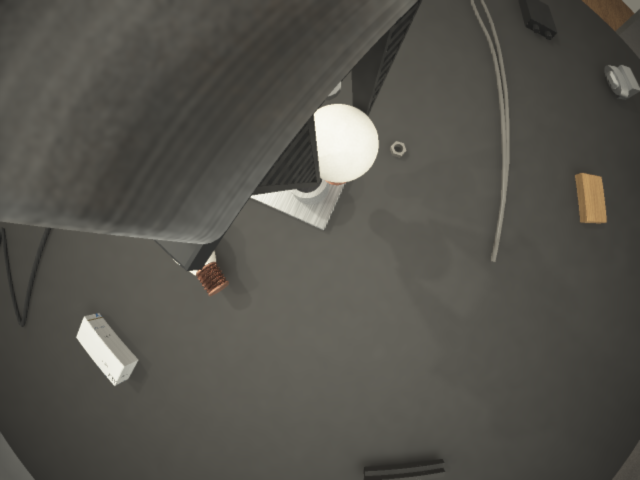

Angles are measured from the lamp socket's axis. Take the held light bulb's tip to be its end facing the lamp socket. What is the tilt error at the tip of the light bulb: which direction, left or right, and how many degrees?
Left, 2°

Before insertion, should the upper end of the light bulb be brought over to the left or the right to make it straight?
left

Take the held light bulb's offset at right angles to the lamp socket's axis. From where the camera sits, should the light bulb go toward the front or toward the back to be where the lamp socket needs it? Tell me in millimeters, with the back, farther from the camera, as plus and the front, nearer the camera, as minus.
+5.1 mm

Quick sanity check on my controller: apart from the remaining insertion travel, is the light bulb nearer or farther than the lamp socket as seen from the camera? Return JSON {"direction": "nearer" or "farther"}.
{"direction": "nearer"}

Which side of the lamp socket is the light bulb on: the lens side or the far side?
the lens side

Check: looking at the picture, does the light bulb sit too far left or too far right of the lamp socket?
Too far right
